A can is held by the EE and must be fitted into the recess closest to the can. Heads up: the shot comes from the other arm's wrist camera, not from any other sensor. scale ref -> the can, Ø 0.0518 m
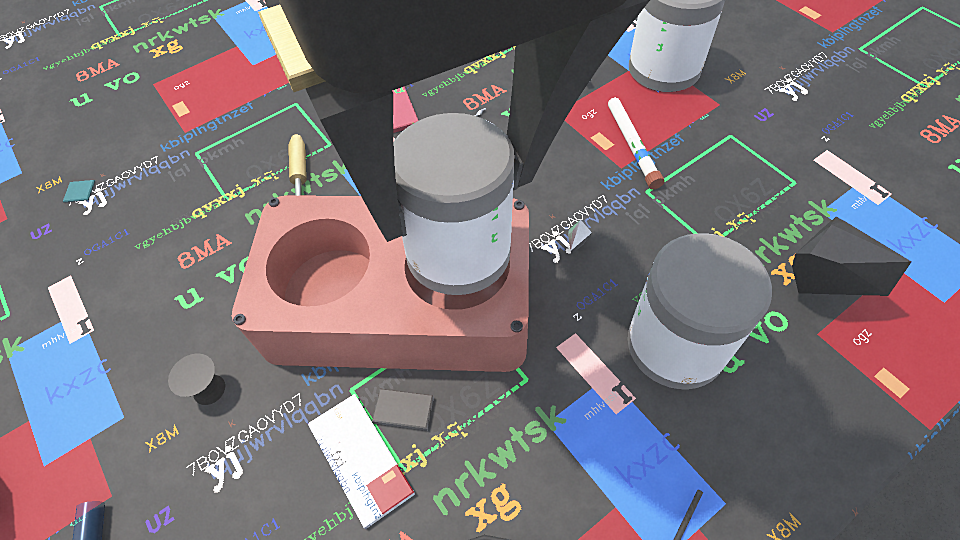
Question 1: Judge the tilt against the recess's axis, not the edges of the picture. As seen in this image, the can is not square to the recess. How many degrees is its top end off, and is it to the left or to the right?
2 degrees, to the right
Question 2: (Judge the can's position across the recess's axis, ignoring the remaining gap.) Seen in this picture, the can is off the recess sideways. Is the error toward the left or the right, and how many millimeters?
Toward the right, 1.2 mm
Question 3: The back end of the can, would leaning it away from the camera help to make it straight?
No
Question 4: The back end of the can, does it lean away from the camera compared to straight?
Yes
